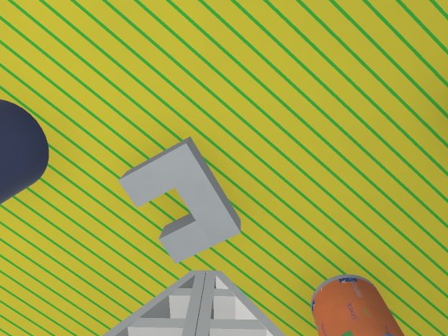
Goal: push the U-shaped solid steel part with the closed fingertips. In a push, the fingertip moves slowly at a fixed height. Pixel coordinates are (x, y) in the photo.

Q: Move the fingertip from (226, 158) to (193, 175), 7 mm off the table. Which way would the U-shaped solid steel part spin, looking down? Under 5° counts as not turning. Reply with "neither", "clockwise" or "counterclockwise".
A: counterclockwise
